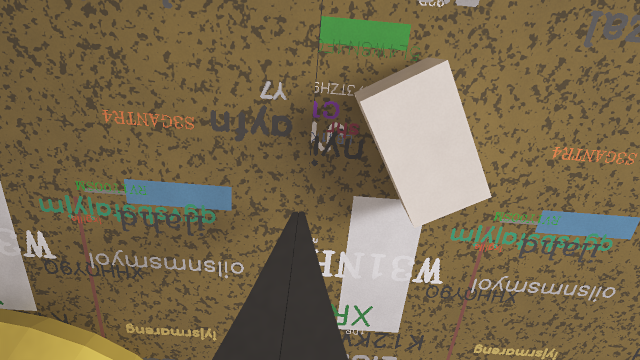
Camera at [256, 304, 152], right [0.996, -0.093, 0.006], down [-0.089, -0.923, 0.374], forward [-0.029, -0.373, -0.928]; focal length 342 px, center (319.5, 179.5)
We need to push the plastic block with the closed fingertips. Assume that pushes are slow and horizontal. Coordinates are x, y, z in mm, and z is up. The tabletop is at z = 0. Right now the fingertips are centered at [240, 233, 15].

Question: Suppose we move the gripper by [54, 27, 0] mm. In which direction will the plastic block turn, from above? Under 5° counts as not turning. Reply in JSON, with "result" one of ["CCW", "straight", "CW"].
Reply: {"result": "straight"}

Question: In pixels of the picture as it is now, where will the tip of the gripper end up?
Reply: [420, 146]

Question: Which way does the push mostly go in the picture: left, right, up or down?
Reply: right

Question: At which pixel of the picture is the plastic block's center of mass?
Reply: [420, 143]
